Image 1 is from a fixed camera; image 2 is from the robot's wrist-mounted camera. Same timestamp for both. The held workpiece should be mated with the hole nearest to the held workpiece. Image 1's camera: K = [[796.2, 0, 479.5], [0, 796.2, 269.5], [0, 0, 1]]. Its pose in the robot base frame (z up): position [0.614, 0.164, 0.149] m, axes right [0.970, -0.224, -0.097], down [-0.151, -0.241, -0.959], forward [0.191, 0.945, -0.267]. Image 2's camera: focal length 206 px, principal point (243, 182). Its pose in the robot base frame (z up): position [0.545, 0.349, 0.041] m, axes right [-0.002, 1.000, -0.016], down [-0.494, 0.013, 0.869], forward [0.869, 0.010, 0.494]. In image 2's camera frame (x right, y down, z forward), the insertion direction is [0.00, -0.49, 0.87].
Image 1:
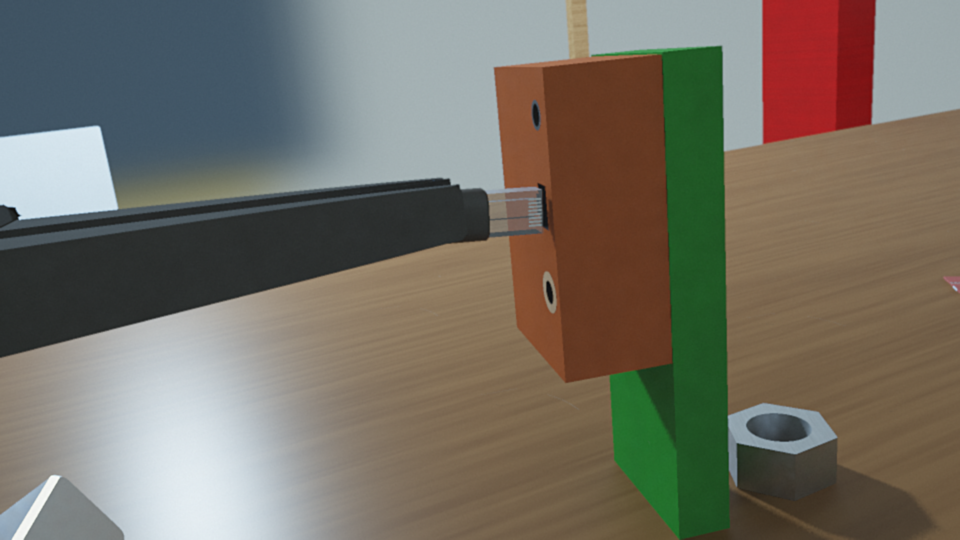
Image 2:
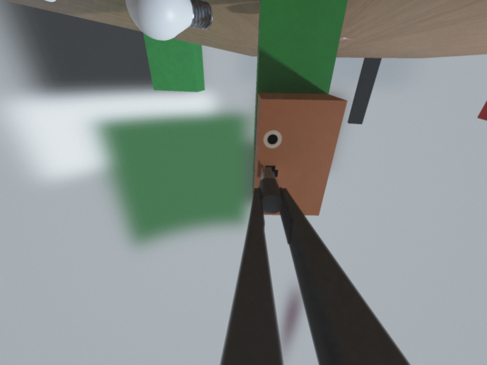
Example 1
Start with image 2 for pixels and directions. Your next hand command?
Tilt the held workpiece's tail end 4 deg to the near side, pivoting on its tip. Move the held workpiece 2.7 mm right and 0.9 mm to the far side. Then guide it straight in.
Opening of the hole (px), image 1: (543, 206)
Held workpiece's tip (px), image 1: (539, 209)
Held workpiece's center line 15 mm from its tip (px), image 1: (485, 213)
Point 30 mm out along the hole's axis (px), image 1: (434, 221)
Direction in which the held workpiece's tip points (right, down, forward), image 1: [0.98, -0.09, 0.20]
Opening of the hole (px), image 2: (269, 173)
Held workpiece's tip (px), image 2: (265, 174)
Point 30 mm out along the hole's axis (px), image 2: (275, 197)
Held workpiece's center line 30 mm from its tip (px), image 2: (270, 201)
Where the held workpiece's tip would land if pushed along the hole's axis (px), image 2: (265, 173)
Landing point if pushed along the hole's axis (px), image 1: (546, 208)
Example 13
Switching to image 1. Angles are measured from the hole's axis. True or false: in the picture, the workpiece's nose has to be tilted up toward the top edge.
True
